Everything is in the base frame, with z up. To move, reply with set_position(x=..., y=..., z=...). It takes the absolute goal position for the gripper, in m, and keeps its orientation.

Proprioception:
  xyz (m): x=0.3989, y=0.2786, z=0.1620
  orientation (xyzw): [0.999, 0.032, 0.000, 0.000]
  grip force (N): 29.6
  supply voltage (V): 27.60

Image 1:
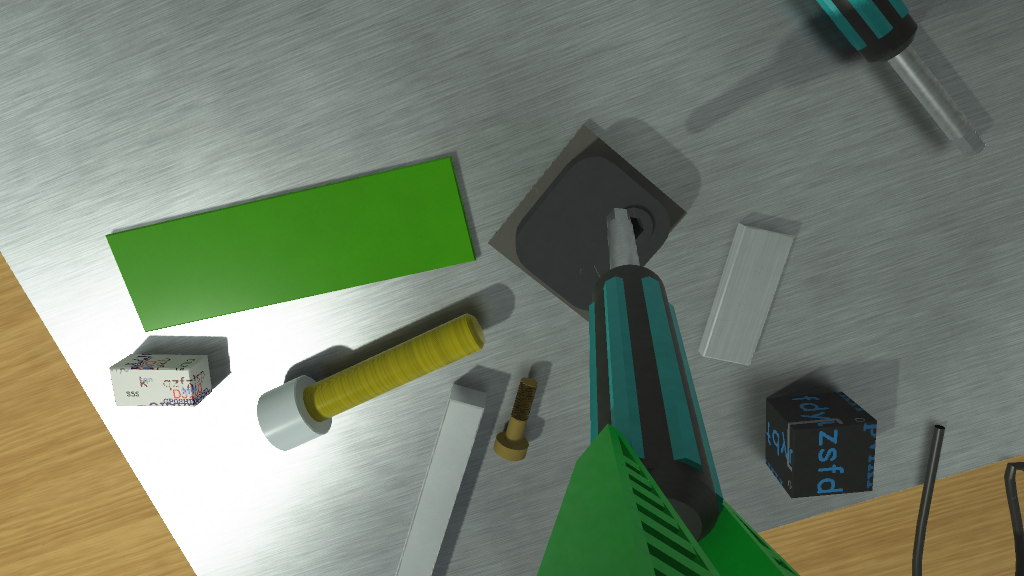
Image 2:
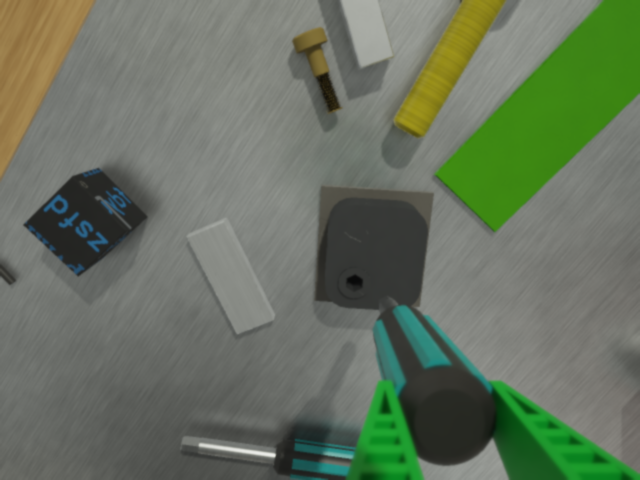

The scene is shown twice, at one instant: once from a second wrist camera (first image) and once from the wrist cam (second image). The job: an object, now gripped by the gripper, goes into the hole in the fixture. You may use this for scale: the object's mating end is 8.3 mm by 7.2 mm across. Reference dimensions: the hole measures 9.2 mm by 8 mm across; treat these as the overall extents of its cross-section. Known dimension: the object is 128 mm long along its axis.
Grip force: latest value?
29.6 N
